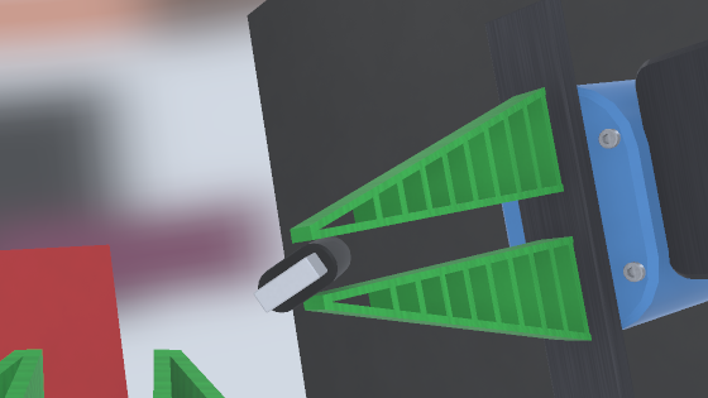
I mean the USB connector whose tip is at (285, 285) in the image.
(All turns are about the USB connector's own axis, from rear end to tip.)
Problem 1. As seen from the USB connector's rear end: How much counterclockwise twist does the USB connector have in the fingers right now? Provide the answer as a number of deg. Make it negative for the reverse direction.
-25
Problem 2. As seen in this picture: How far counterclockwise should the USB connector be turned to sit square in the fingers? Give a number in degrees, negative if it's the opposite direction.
-25
